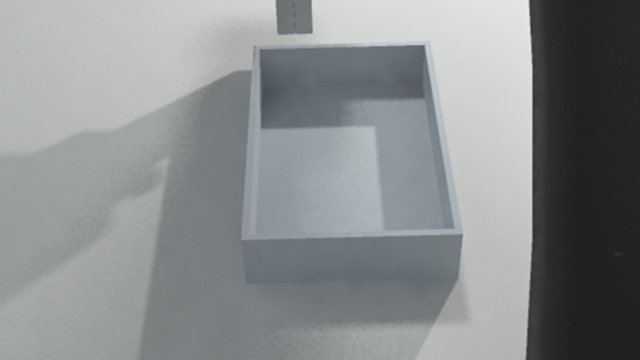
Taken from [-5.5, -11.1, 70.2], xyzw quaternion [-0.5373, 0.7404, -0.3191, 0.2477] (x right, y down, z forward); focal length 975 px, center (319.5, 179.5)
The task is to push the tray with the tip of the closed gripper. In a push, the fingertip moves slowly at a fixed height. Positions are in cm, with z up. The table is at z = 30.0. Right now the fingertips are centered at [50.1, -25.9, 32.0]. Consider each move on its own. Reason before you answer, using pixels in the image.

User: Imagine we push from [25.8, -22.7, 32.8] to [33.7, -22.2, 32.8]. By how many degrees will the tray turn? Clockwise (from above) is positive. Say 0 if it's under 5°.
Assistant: Center of mass: [346, 159]
Path: [370, 281] to [315, 184]
Looking along the push, its line passes 3.2 cm left of the center of mass.
Pushing on the left turns it clockwise.
Answer: 7

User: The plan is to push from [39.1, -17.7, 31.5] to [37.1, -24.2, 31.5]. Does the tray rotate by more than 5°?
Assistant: Center of mass: [346, 159]
Path: [217, 159] to [329, 156]
Looking along the push, its line passes 0.1 cm right of the center of mass.
That leaves almost no lever to turn it.
Answer: No.

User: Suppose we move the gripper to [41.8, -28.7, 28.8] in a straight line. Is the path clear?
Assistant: Path of the gripper's tip: [295, 30] to [373, 129]
Height above the table: 2.0 cm to -1.2 cm
After 4.3 cm, a finger hits the tray at [329, 43].
Answer: No.

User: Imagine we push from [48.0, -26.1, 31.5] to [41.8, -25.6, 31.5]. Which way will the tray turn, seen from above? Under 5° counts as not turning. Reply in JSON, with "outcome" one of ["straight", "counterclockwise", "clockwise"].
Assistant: Center of mass: [346, 159]
Path: [307, 51] to [328, 106]
The line of the push goes through the center of mass.
That leaves almost no lever to turn it.
Answer: {"outcome": "straight"}

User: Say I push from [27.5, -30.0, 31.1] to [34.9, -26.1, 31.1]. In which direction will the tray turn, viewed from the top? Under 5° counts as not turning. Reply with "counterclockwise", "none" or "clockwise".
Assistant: Center of mass: [346, 159]
Path: [483, 248] to [372, 177]
Looking along the push, its line passes 0.1 cm left of the center of mass.
The fingertip meets that side 46° from head-on, so it slides along it, and the force ends up left of the center of mass.
That turns it clockwise.
Answer: clockwise

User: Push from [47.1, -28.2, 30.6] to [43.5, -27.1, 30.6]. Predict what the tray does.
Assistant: Center of mass: [346, 159]
Path: [340, 64] to [342, 97]
Looking along the push, its line passes 0.1 cm right of the center of mass.
That leaves almost no lever to turn it.
Answer: It slides along with almost no turn.

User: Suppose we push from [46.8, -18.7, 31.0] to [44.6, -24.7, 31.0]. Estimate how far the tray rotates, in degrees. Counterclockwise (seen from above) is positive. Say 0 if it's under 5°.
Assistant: Center of mass: [346, 159]
Path: [206, 89] to [302, 90]
Looking along the push, its line passes 7.0 cm left of the center of mass.
Pushing on the left turns it clockwise.
Answer: -17

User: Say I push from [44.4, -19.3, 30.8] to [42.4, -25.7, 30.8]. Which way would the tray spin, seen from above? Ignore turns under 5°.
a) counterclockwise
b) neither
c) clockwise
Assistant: Center of mass: [346, 159]
Path: [225, 111] to [327, 108]
Looking along the push, its line passes 5.4 cm left of the center of mass.
Pushing on the left turns it clockwise.
Answer: c
